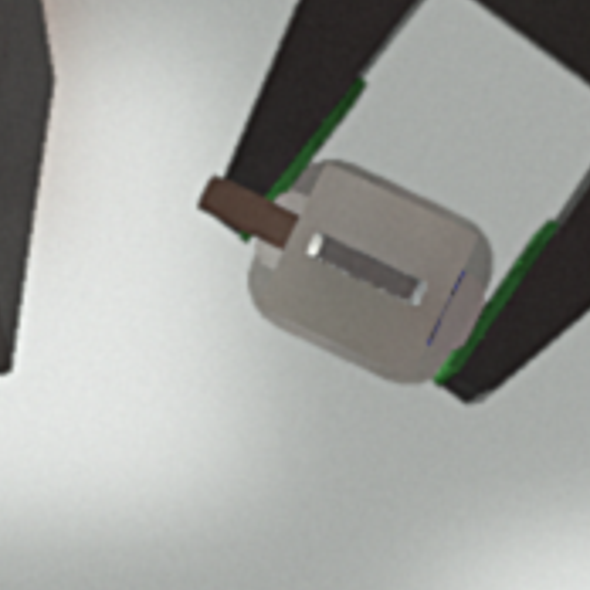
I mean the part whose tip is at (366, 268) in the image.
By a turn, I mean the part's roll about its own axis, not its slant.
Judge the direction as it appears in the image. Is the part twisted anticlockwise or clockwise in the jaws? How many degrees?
Anticlockwise, 11°
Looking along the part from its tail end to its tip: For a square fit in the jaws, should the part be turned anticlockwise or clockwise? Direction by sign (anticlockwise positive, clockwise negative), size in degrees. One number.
11
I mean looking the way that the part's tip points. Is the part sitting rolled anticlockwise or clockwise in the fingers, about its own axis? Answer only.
Clockwise
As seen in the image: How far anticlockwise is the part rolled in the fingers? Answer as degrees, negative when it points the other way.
11
